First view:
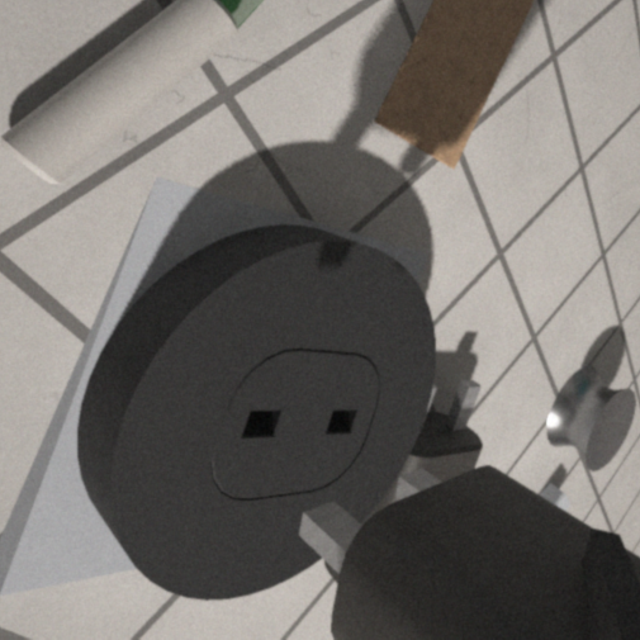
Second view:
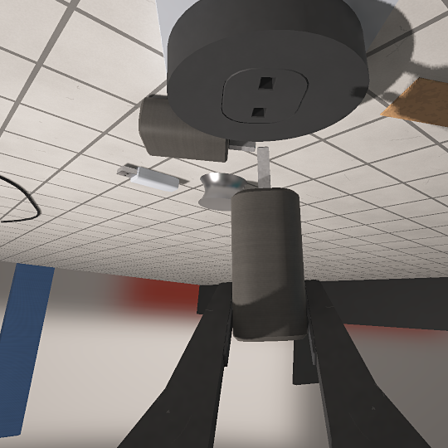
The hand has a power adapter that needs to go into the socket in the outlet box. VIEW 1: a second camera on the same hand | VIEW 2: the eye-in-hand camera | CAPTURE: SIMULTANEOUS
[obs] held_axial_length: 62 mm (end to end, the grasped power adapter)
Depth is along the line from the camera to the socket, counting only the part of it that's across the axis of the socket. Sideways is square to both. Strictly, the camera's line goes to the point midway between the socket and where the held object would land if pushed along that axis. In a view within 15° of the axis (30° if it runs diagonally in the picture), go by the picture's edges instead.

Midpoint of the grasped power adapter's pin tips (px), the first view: x=364, y=497
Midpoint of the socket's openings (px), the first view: x=305, y=422
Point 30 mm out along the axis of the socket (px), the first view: x=391, y=484
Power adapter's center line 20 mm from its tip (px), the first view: x=438, y=556
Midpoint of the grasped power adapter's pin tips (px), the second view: x=264, y=161
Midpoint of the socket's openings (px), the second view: x=263, y=99
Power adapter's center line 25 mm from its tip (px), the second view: x=266, y=227
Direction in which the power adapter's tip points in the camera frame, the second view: [-0.03, -0.97, 0.25]
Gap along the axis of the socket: 29.4 mm
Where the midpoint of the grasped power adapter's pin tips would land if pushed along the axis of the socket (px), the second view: x=259, y=91
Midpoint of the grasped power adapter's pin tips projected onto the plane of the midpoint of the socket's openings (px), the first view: x=281, y=432
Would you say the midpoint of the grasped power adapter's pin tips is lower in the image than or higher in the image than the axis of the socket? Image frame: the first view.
Lower
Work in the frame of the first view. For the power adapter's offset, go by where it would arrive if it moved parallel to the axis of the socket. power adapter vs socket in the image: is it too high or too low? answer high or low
low
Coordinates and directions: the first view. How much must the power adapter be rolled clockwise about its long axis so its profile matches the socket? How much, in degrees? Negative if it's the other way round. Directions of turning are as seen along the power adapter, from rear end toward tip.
+10.7
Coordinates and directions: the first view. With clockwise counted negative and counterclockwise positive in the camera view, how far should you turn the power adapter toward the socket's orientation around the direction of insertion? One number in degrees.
-10.7°
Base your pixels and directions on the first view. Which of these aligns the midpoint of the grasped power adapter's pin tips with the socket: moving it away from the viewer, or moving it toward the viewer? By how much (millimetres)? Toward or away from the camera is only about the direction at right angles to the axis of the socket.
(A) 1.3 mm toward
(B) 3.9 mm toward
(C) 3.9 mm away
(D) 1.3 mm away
C
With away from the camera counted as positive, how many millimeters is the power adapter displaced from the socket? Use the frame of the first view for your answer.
-3.9 mm
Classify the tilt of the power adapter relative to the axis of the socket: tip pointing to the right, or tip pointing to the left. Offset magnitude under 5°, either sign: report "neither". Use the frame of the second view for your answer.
neither
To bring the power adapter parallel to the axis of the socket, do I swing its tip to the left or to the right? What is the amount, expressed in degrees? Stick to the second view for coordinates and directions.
1.2° left
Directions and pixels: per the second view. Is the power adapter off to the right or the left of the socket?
It's off to the left.
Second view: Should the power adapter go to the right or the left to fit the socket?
It should go to the right.
